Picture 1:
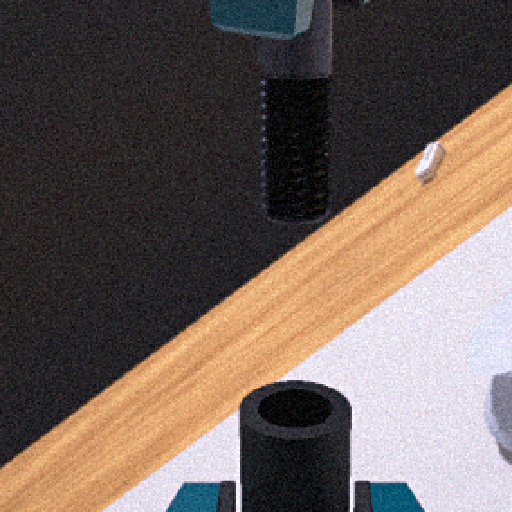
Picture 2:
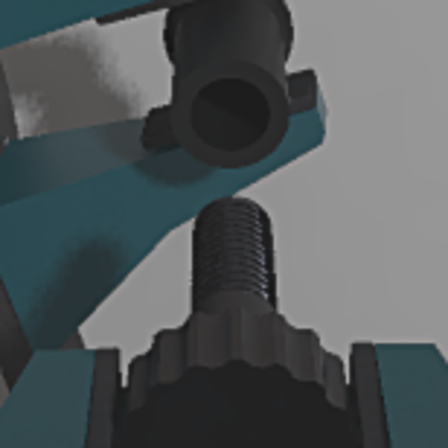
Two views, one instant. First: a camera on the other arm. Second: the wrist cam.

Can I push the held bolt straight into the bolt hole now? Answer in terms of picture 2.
Yes. It's lined up and straight, so slide it straight in.

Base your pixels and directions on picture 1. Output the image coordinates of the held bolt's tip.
(295, 213)

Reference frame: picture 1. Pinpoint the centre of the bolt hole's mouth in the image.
(295, 408)

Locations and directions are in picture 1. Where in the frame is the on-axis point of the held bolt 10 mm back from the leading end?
(295, 127)

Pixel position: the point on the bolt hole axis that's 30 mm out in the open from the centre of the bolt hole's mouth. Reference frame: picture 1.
(295, 168)

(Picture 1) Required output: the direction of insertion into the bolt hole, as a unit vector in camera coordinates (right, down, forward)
[0.00, 0.96, 0.29]

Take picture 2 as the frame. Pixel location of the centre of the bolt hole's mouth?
(230, 114)

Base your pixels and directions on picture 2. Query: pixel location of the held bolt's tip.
(232, 230)

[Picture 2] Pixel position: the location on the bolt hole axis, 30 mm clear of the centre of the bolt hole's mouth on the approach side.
(233, 259)

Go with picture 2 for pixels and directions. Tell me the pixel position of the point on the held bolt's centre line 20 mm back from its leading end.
(235, 355)

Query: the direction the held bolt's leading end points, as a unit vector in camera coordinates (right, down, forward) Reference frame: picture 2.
[0.00, -0.27, 0.96]

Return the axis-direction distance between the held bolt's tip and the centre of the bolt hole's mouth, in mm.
24.7

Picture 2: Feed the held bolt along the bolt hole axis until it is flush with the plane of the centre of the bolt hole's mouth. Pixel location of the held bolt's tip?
(230, 114)

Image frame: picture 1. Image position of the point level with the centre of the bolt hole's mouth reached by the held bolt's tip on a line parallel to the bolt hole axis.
(295, 408)

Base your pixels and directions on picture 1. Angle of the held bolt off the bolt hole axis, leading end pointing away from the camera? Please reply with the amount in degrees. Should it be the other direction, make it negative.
0

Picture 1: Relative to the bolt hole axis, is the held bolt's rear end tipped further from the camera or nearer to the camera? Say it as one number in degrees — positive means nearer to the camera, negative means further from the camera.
0
